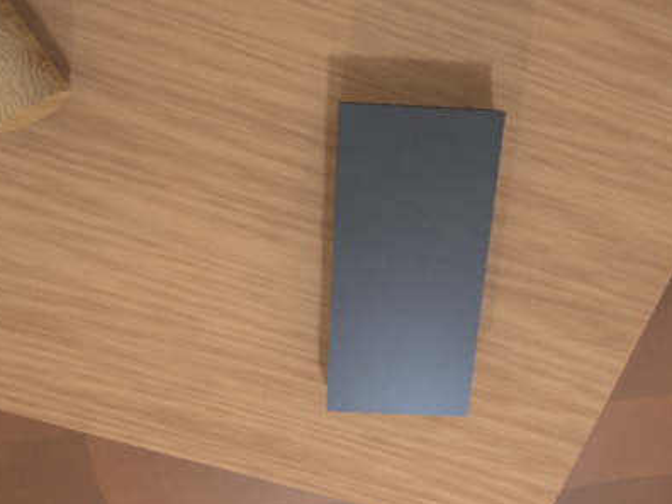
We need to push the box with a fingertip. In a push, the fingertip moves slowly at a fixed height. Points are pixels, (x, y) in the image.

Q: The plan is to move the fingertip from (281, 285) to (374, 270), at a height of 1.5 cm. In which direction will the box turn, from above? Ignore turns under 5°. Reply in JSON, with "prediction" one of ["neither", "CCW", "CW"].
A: {"prediction": "neither"}
